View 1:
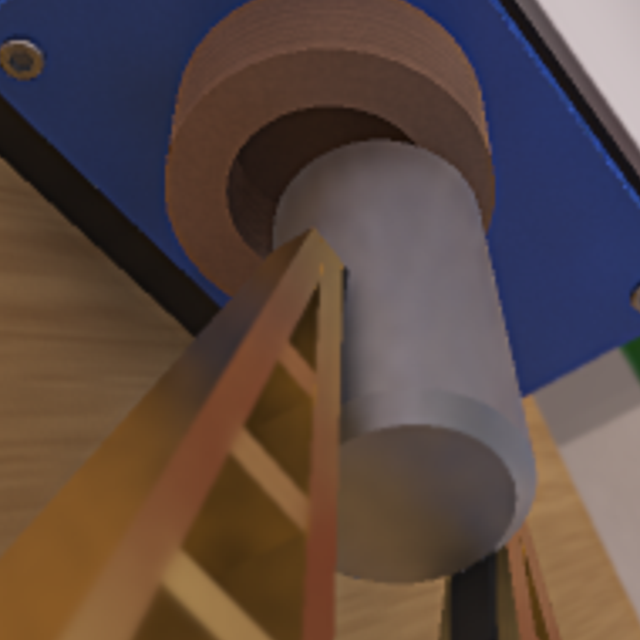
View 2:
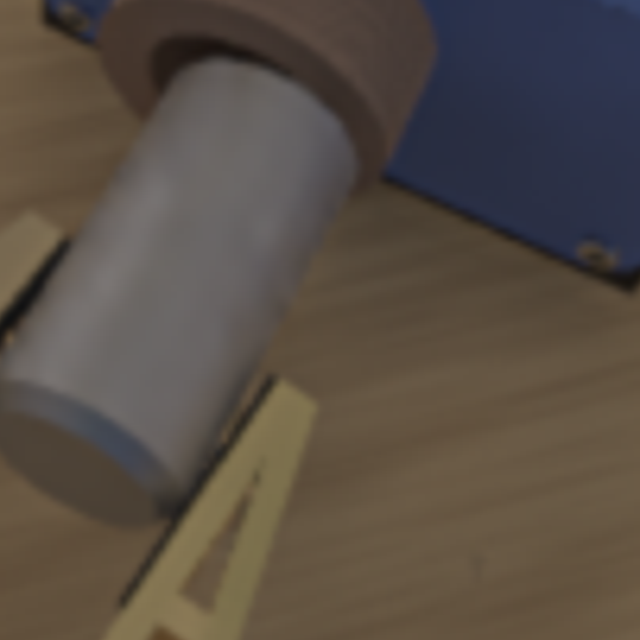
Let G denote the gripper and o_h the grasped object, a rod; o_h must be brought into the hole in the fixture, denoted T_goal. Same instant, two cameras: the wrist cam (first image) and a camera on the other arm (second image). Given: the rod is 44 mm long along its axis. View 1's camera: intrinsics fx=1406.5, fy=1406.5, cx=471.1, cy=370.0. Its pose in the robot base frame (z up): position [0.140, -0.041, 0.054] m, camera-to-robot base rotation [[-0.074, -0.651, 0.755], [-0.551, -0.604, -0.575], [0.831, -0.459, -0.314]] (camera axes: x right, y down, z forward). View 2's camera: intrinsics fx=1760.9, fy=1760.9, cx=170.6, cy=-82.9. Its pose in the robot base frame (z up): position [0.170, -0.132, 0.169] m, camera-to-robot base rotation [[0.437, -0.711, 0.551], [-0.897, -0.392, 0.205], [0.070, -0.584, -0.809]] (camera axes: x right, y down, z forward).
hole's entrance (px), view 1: (331,197)
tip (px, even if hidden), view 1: (377,222)
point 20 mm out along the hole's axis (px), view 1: (331,315)
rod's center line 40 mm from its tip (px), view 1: (405,475)
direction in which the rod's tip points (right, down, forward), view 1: [-0.11, -0.61, 0.78]
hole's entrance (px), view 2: (237,101)
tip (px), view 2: (269,119)
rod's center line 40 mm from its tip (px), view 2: (90,435)
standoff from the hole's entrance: 2 mm
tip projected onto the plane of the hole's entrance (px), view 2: (277,105)
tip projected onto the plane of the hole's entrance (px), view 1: (376,212)
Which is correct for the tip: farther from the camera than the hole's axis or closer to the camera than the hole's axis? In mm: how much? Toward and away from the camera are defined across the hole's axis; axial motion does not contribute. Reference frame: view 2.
closer, 3 mm
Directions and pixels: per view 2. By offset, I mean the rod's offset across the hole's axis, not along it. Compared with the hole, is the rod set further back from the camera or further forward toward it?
Further forward
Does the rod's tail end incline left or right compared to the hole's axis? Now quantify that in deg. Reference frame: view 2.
left, 2°
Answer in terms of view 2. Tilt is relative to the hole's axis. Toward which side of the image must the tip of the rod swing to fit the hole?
Left
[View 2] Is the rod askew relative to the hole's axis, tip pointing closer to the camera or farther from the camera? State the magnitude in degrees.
farther, 3°
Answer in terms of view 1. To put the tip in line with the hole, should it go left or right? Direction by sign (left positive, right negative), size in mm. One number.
5
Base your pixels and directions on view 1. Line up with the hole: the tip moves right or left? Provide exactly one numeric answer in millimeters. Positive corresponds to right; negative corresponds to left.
-5
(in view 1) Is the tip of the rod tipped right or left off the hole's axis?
left
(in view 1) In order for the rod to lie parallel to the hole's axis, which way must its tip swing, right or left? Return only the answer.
right
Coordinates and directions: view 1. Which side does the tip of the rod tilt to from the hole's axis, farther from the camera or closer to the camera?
farther
